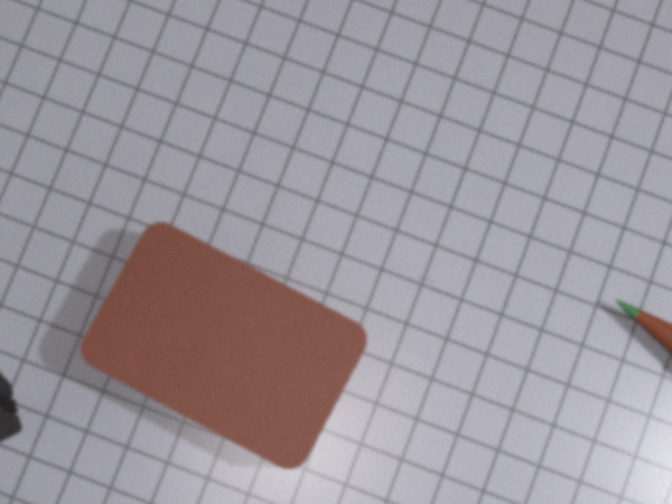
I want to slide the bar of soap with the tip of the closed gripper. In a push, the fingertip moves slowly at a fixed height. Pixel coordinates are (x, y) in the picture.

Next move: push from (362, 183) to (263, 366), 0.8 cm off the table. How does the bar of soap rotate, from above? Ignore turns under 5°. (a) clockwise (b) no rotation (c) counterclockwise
a
